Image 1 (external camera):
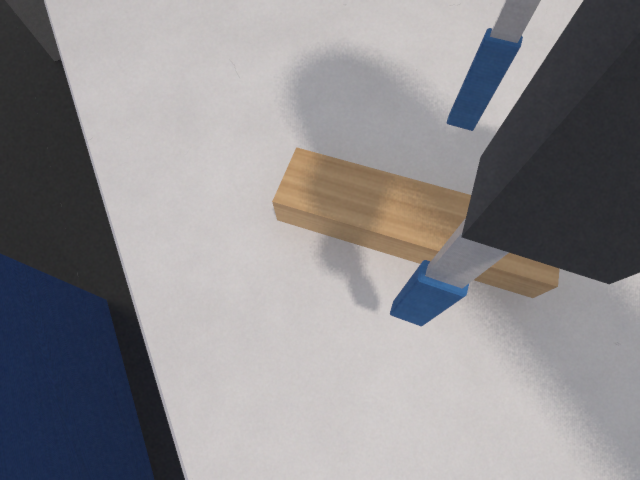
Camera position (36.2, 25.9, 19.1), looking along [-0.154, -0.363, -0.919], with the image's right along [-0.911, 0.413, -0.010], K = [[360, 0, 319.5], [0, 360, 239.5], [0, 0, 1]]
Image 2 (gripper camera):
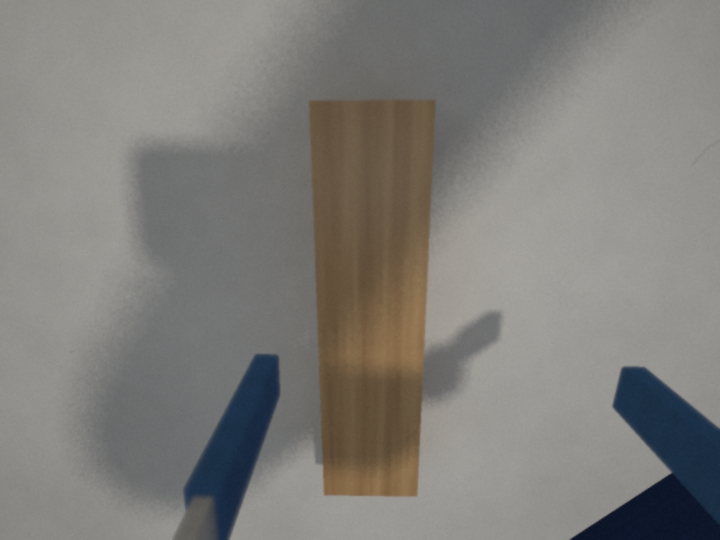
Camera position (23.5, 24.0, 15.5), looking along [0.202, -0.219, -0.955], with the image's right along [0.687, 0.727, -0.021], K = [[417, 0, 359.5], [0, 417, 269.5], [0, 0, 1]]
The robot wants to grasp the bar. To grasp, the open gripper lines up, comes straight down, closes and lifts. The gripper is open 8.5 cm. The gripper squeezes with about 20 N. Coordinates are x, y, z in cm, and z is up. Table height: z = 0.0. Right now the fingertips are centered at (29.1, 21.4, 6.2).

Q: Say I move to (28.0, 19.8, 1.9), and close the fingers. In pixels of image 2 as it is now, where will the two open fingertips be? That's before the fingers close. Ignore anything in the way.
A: (250, 316) and (489, 324)

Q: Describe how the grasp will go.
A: It's held firmly, and lifts cleanly.
